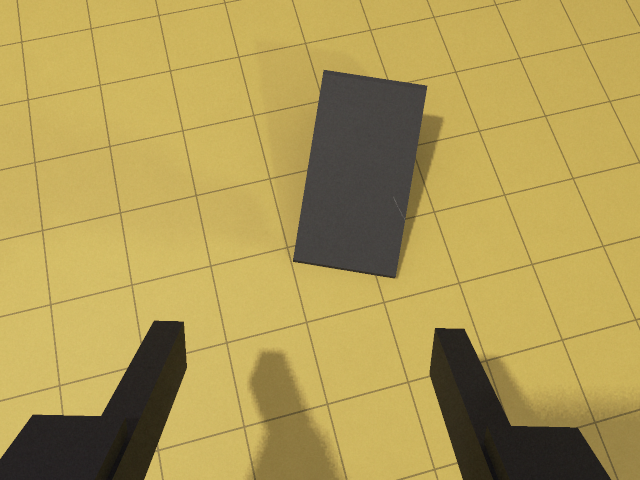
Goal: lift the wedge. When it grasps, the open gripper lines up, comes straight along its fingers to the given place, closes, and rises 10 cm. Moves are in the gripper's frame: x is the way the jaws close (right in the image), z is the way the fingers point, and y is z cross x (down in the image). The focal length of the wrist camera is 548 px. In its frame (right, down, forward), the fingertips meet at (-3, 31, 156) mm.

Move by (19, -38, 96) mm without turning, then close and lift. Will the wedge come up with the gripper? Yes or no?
Yes

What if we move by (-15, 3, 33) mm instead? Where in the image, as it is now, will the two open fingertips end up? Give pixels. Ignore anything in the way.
(164, 298) and (368, 304)

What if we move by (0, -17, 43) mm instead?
(211, 233) and (413, 238)

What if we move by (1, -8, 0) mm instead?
(187, 318) and (438, 325)

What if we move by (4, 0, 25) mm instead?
(216, 302) and (429, 308)

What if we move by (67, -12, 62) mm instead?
(395, 234) and (577, 239)

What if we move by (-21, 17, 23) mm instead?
(141, 348) and (351, 353)
